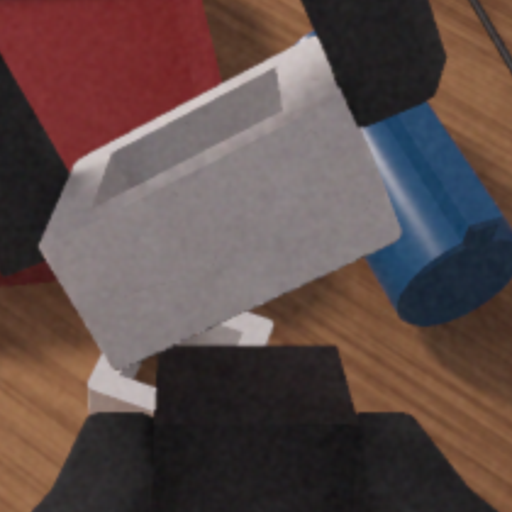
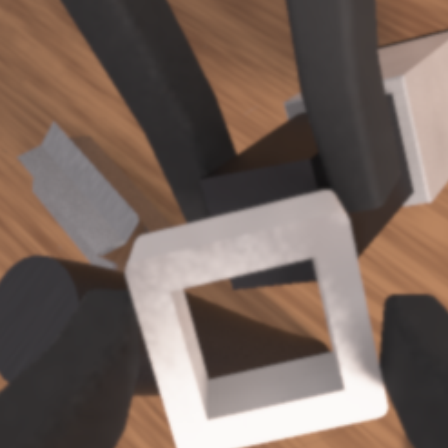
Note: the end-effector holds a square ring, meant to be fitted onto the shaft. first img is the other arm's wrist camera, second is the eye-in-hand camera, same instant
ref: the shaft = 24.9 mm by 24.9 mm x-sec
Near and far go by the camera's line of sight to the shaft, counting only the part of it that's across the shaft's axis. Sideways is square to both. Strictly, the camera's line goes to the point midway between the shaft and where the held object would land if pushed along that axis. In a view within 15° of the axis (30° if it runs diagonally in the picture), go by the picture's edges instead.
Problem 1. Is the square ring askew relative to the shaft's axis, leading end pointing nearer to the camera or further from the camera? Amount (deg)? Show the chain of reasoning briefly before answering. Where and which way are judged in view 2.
Leading end at (255, 307)
10 mm back along its center line: (257, 325)
If it were straight, that would be at (233, 330)
The difference has a component of 17.0 px nearer to the camera
At about 4.32 px/mm, that's 17.0 / 4.32 = 3.9 mm
Its rear end leans asin(3.9 / 10) = 23° that way, so its leading end points further from the camera
So: 23 degrees further

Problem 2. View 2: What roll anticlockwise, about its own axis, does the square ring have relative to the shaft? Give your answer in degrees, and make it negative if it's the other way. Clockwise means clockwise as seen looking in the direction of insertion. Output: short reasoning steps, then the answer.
Across its leading end, its midline runs from (159, 329) to (354, 284)
Matched to the shaft, that would run from (160, 333) to (353, 280)
So it's rolled about 2° clockwise
So: -2

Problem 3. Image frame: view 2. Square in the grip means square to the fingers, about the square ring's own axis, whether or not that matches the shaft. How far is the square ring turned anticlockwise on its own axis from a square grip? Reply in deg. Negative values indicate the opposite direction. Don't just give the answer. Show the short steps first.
Across its leading end, its midline runs from (159, 329) to (354, 284)
Square in the fingers, that would run from (156, 305) to (355, 308)
So it's rolled about 15° anticlockwise
So: 15

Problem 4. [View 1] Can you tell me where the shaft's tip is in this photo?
(251, 381)

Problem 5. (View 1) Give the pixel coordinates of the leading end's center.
(250, 254)

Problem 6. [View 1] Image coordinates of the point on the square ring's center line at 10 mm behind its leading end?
(217, 188)

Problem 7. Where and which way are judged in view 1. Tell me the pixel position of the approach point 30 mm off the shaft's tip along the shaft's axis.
(257, 150)

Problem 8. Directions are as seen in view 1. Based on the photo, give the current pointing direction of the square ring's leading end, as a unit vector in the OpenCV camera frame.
[0.47, 0.78, 0.40]

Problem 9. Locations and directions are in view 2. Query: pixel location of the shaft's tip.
(269, 228)

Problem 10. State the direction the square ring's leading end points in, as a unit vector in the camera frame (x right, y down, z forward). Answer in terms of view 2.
[0.02, -0.35, 0.94]

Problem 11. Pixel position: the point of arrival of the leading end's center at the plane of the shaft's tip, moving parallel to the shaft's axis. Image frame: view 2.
(282, 279)

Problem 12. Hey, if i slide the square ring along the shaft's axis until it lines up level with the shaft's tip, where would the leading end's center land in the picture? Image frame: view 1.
(248, 348)
